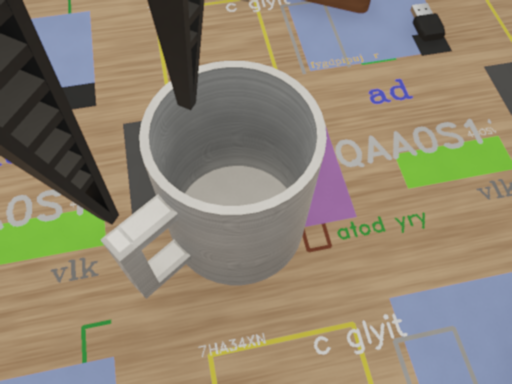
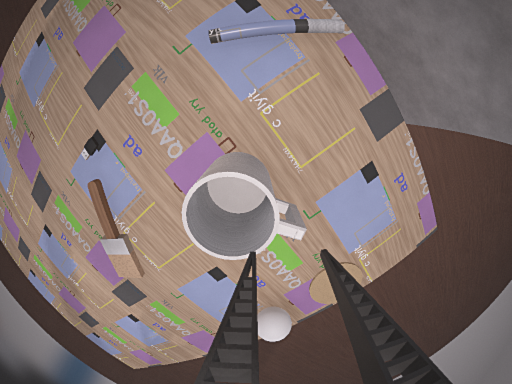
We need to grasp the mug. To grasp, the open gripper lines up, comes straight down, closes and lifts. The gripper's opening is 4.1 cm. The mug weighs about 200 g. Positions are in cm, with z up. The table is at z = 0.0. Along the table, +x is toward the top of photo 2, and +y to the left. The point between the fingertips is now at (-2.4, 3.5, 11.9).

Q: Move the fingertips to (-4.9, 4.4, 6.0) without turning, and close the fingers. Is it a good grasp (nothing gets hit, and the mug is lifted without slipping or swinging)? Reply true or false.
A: false

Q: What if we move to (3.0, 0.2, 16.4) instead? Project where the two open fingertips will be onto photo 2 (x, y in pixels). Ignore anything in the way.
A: (354, 201) and (433, 199)

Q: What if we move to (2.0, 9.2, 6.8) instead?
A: (182, 167) and (234, 166)

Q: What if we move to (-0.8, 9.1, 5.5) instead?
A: (191, 194) and (237, 194)

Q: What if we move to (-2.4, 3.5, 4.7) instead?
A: (255, 207) and (299, 207)
